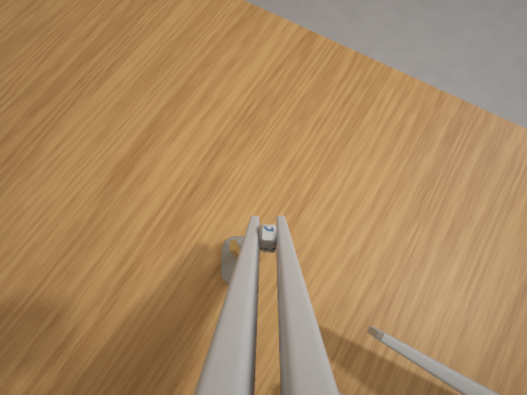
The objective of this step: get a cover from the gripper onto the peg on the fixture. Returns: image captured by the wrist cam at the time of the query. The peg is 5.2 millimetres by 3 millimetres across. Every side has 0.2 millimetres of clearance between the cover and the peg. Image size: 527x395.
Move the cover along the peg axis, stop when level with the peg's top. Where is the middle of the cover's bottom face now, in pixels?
(268, 243)
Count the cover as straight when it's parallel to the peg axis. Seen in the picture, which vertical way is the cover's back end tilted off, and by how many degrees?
Down, 6°
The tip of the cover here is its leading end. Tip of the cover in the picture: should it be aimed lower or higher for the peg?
lower
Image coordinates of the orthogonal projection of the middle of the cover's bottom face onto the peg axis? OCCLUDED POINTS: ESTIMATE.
(232, 244)
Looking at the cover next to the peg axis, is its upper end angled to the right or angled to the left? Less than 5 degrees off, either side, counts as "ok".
ok
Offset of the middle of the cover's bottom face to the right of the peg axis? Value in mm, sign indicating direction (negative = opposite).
18.0
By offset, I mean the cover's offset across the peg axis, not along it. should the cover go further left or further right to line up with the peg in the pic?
further left
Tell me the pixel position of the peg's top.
(232, 244)
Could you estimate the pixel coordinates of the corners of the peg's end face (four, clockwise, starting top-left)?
(230, 239), (235, 239), (235, 250), (229, 249)
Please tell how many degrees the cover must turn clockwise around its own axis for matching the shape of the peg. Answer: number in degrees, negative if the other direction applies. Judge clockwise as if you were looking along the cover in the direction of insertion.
-1
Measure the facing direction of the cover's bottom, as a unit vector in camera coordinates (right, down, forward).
[0.02, 0.22, 0.98]
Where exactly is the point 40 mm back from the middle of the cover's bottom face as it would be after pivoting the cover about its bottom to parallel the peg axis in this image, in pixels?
(267, 223)
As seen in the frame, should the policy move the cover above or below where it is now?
Below
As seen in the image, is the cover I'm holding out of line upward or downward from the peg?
upward
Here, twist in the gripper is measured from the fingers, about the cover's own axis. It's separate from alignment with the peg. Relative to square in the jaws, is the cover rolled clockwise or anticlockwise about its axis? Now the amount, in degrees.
Clockwise, 2 degrees
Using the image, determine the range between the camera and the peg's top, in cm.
16.7 cm
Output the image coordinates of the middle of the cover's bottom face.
(268, 243)
